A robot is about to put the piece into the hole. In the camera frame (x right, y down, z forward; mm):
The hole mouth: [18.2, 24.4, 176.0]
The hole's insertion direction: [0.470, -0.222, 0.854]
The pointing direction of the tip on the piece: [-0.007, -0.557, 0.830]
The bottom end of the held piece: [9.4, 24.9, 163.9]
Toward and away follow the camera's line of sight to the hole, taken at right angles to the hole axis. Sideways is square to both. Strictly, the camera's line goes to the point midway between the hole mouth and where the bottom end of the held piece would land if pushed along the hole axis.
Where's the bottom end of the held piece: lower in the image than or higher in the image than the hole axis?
Higher
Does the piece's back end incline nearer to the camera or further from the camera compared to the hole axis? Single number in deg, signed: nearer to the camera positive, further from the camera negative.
4.5
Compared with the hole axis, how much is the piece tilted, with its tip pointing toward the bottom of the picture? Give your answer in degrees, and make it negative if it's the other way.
-33.7
